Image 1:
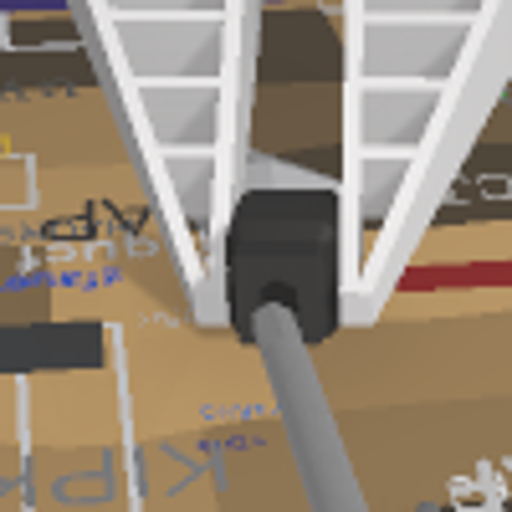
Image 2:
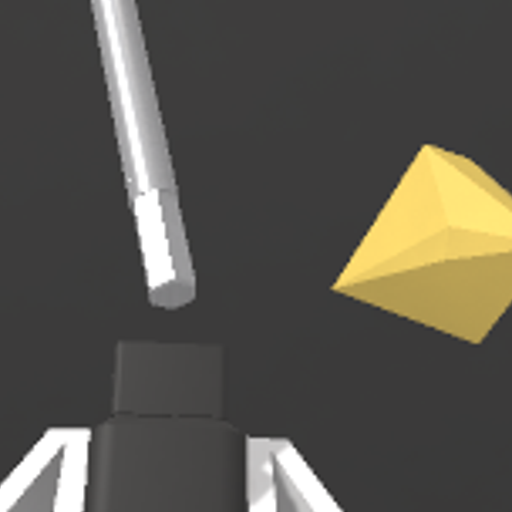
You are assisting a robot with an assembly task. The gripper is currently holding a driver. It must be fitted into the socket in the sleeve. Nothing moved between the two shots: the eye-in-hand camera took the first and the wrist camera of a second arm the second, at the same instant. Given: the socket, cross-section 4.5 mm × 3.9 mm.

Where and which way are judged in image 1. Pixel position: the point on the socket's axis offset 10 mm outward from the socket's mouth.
x=270, y=329
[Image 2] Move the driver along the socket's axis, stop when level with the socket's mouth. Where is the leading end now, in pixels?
x=170, y=373
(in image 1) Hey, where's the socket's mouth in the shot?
x=278, y=301
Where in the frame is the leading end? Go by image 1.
x=272, y=321
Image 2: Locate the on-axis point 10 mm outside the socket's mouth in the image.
x=174, y=269
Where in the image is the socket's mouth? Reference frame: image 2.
x=170, y=374
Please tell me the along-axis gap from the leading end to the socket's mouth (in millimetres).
7.4
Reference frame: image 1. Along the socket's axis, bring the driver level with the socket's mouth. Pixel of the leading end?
x=278, y=300
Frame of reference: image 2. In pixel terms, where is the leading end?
x=173, y=295
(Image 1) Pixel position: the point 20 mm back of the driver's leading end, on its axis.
x=300, y=399
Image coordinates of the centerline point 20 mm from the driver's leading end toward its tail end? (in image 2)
x=138, y=124
